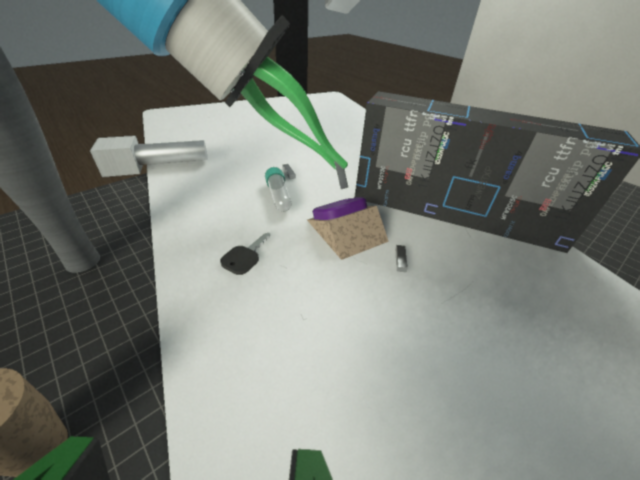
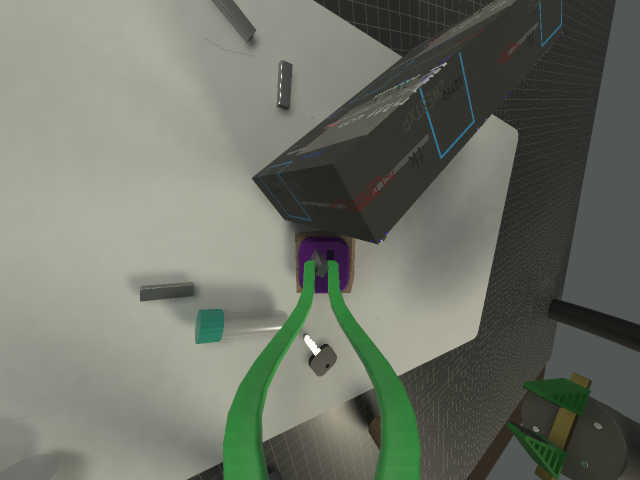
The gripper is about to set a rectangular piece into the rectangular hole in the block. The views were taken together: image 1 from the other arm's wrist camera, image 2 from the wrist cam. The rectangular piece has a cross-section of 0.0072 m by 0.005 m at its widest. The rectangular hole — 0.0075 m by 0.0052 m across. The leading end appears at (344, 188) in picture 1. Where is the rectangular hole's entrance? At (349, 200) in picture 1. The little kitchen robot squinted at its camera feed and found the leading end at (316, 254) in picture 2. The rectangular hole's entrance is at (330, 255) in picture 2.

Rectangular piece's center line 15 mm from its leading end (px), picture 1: (340, 171)
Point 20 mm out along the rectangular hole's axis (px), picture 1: (344, 176)
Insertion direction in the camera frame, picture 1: [0.23, 0.95, 0.22]
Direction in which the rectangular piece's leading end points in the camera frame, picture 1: [0.24, 0.89, 0.39]
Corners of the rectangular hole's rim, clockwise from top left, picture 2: (326, 249), (334, 249), (334, 260), (326, 260)
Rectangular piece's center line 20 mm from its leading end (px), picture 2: (321, 267)
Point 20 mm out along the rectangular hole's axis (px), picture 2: (331, 264)
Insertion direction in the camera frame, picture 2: [0.01, -0.21, 0.98]
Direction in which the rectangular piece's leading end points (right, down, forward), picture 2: [-0.15, -0.29, 0.94]
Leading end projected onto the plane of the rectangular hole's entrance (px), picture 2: (316, 250)
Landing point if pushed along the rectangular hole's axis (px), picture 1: (346, 199)
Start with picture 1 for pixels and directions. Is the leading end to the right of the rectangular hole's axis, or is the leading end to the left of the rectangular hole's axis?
Left
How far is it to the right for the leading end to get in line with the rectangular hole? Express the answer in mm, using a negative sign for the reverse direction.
2.3
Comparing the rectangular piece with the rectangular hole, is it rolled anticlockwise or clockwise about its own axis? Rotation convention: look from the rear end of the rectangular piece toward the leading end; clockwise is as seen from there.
Clockwise
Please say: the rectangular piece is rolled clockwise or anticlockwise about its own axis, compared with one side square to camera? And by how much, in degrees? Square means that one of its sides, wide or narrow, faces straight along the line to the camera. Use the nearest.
Unclear from this view: probably between 10.0° clockwise and 45.0° anticlockwise. I'd look again from closer, or from another side.
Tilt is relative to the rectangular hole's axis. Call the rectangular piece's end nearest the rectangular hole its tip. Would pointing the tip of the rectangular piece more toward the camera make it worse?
No
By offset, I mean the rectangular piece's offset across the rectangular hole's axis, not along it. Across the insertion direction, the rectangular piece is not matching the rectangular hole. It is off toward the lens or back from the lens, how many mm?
Back from the lens, 9.6 mm.
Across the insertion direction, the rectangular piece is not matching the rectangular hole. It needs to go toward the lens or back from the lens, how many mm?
Toward the lens, 9.6 mm.
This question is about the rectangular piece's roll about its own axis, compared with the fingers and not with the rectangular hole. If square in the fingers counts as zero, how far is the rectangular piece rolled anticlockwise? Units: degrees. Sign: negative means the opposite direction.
-29.0
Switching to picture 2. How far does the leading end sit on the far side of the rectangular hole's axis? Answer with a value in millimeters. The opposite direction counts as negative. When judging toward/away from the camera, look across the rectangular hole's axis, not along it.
-3.3
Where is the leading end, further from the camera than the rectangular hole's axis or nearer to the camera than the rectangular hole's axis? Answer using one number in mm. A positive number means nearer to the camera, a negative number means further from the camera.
3.3
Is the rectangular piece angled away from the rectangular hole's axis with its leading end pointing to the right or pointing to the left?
Left
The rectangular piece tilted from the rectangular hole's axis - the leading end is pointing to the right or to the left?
Left
